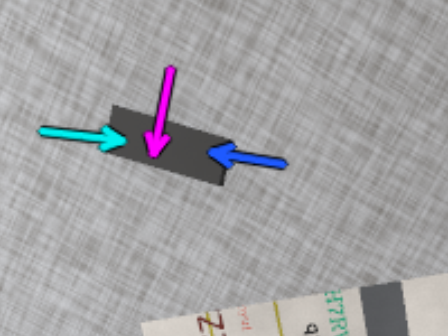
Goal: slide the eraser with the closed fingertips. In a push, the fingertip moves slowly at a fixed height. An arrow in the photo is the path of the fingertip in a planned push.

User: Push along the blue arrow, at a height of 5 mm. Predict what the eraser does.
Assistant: It slides along with almost no turn.
